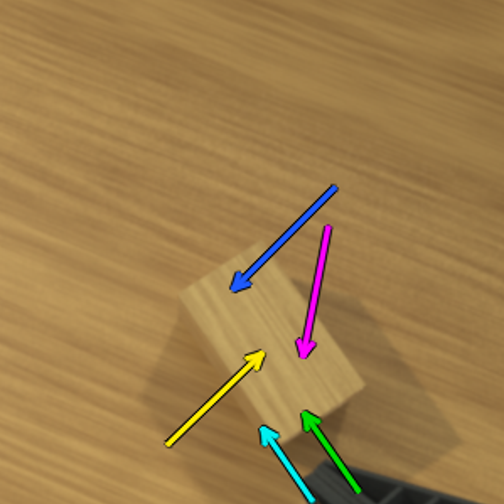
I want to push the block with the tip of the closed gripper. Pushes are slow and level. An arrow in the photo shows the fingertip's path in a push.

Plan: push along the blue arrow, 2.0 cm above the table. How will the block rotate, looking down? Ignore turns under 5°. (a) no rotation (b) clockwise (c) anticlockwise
c
